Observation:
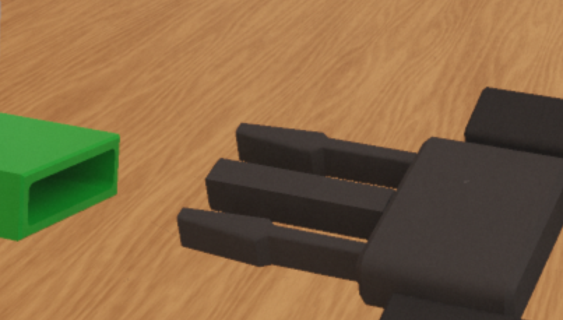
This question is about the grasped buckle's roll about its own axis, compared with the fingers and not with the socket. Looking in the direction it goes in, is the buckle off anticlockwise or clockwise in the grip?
clockwise
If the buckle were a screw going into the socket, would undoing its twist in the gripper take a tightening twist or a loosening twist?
It would take a loosening twist of 8 degrees.
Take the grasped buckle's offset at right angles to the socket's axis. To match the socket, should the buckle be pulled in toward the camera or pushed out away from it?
Pulled in
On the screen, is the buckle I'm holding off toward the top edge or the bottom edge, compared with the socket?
top
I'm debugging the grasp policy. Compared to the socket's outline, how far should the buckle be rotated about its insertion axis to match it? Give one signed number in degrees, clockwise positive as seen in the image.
25°
